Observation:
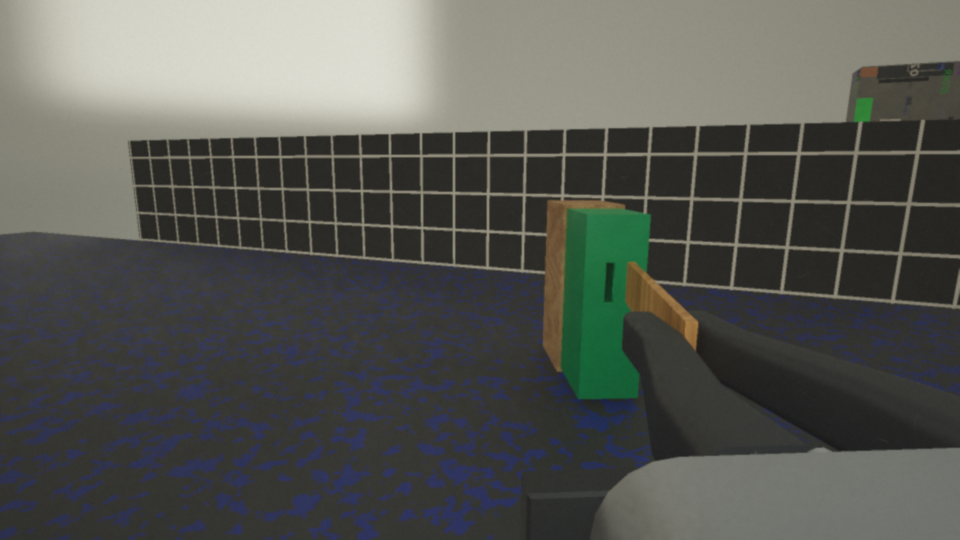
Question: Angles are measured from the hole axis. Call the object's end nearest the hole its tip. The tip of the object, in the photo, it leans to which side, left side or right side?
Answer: right
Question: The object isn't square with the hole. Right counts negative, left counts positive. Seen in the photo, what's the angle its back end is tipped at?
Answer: 11°
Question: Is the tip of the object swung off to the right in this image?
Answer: Yes.
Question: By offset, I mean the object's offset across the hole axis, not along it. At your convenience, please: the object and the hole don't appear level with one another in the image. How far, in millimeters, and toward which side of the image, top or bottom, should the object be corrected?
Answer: Toward the bottom, 2 mm
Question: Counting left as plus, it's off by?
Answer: -7 mm
